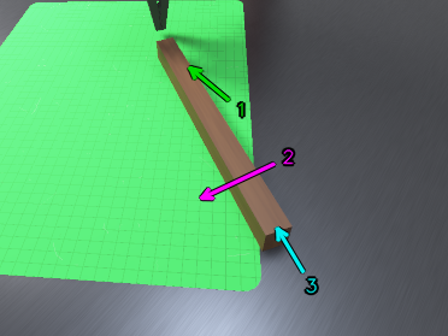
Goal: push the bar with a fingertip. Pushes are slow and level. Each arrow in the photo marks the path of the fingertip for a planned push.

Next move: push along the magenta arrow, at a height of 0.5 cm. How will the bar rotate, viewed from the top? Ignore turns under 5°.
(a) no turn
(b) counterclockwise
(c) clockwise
c
